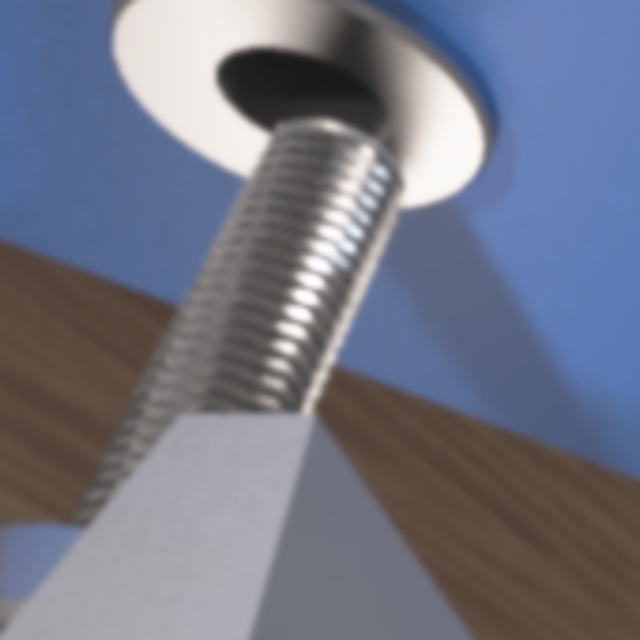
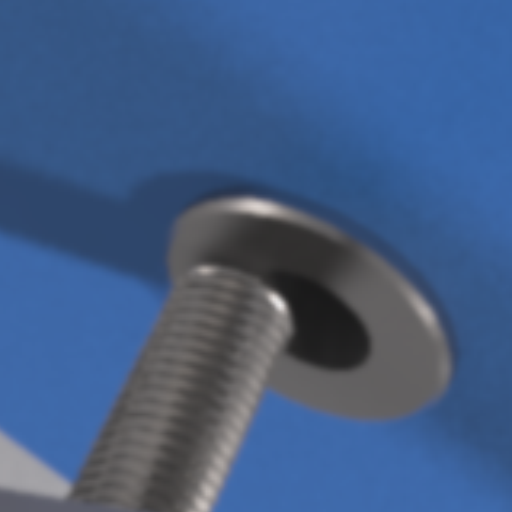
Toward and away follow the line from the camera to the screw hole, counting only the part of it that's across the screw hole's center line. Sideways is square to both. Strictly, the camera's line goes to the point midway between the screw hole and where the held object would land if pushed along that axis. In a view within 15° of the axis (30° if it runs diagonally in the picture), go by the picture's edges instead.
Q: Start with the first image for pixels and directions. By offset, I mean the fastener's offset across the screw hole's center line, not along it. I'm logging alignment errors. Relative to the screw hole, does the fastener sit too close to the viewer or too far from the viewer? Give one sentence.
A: It sits too far from the viewer.
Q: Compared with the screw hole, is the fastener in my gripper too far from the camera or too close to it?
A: It's too far from the camera.
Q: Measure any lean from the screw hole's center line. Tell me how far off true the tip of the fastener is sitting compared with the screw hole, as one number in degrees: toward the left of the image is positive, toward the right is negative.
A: -5°
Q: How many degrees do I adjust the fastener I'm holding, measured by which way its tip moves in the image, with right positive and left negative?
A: -5°
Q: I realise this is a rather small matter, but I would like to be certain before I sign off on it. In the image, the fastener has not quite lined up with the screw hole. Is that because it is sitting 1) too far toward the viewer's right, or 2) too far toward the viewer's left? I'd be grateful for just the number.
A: 1
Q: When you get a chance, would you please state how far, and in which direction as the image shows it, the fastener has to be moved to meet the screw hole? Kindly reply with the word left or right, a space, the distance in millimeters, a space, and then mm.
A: left 2.1 mm
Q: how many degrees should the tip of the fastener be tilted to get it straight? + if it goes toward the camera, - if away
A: +7°
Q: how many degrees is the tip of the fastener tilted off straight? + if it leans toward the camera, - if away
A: -7°
